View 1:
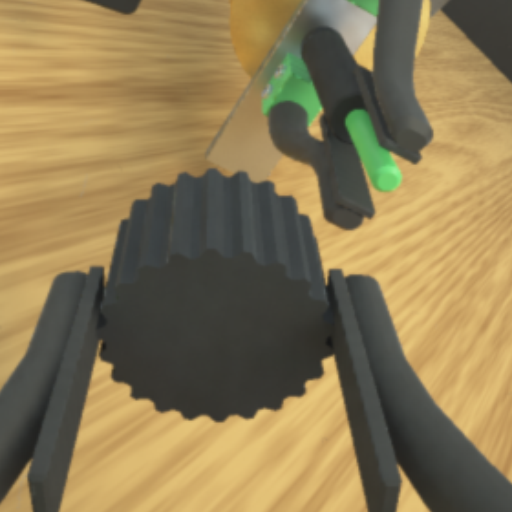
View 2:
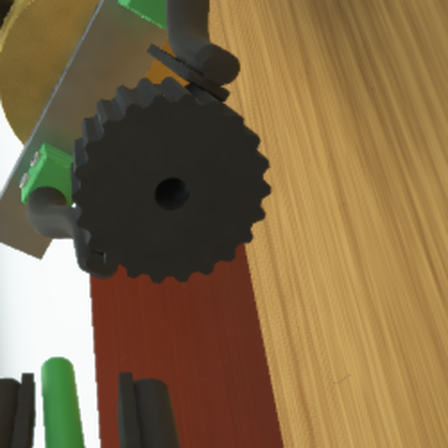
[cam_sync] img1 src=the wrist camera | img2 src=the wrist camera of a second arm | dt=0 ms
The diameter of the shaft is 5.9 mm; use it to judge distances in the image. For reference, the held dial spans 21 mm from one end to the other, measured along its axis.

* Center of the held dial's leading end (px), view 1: (216,253)
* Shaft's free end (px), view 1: (387,181)
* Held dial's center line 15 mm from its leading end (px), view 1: (215,316)
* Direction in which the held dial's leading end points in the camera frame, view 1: [0.01, -0.48, 0.88]
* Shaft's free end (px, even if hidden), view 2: (57,366)
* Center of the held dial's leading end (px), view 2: (171,194)
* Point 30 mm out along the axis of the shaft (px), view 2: (48,284)
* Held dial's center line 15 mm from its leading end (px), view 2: (159,170)
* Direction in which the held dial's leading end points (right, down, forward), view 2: [0.02, 0.38, -0.93]
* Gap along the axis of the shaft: 14.4 mm
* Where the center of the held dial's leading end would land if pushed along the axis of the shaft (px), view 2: (192,225)
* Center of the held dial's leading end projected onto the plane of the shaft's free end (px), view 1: (216,210)

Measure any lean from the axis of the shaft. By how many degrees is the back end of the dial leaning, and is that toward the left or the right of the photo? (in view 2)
3°, toward the right.

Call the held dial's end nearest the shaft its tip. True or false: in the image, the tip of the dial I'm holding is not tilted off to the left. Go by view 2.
False

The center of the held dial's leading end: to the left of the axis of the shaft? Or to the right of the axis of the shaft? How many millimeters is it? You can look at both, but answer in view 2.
Right, 28.0 mm

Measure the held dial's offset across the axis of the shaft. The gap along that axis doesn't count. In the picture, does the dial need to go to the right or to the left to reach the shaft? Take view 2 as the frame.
It needs to go to the left.

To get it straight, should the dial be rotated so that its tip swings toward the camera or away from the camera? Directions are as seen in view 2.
Away from the camera

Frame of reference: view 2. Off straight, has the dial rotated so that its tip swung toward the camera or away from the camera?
Toward the camera

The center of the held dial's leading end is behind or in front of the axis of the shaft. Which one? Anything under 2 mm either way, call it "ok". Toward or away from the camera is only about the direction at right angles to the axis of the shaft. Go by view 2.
In front

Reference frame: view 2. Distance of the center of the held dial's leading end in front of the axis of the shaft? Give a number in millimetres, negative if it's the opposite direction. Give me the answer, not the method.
18.3

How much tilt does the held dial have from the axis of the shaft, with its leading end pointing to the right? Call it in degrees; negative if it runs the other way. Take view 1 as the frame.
1

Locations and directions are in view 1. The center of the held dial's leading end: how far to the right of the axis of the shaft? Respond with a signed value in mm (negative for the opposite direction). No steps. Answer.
-33.5
